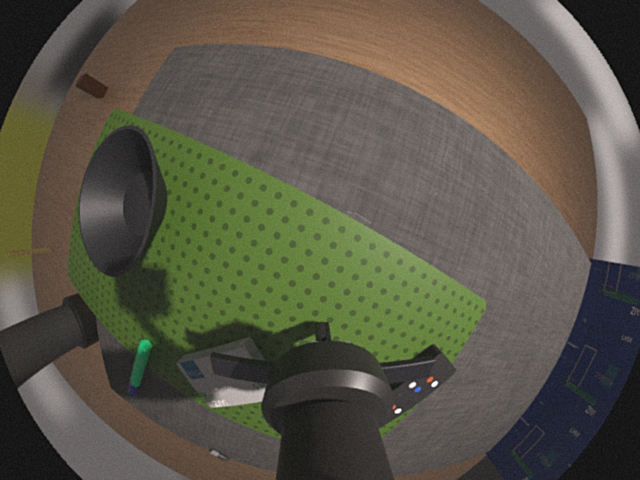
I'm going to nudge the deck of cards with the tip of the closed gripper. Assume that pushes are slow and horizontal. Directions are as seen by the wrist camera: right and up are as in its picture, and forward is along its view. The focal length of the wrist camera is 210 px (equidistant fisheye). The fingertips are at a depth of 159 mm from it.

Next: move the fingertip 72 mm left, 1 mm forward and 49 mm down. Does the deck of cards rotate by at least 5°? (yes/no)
no

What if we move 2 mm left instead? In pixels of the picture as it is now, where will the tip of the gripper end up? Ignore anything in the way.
(319, 328)

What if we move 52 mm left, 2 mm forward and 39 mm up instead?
(256, 279)
